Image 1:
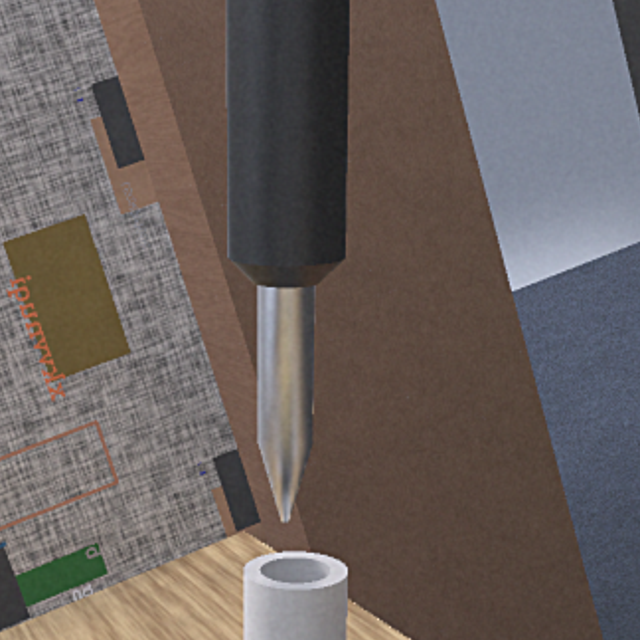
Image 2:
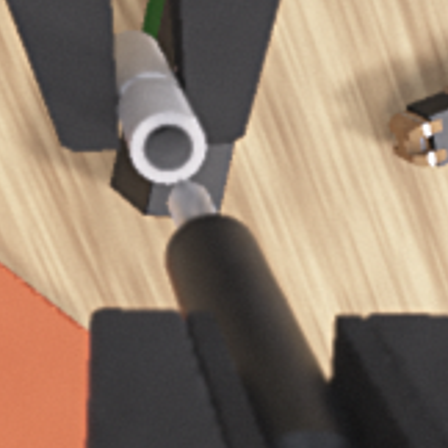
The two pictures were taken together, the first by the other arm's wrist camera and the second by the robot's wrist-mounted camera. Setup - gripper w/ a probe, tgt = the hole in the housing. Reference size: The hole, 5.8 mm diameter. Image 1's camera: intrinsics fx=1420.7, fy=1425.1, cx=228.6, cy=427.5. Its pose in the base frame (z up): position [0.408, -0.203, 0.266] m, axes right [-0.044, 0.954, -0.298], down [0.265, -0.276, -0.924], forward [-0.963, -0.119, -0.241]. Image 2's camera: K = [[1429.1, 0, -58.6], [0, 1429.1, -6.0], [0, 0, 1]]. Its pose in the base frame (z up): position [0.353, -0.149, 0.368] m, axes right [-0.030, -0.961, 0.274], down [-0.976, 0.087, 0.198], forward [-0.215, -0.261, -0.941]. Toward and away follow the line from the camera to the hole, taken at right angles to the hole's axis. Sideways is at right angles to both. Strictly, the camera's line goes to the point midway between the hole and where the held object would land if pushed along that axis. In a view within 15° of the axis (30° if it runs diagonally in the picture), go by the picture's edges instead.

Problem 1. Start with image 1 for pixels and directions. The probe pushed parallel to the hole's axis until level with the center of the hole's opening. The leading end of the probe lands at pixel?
(284, 557)
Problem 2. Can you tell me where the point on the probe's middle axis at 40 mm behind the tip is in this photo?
(287, 11)
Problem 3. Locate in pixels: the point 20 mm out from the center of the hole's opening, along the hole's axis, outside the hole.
(297, 325)
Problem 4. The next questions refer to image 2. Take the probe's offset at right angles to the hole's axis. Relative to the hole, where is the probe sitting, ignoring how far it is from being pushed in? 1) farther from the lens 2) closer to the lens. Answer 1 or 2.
1
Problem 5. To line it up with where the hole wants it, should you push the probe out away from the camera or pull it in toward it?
Pull in
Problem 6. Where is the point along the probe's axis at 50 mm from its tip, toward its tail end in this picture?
(272, 402)
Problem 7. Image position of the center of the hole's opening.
(168, 148)
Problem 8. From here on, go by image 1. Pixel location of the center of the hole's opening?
(295, 570)
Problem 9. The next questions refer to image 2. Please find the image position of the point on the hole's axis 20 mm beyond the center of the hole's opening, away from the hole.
(195, 212)
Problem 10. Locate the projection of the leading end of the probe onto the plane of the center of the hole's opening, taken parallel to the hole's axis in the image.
(175, 171)
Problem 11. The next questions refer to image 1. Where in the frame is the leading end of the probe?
(285, 520)
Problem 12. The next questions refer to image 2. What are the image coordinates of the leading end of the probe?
(179, 181)
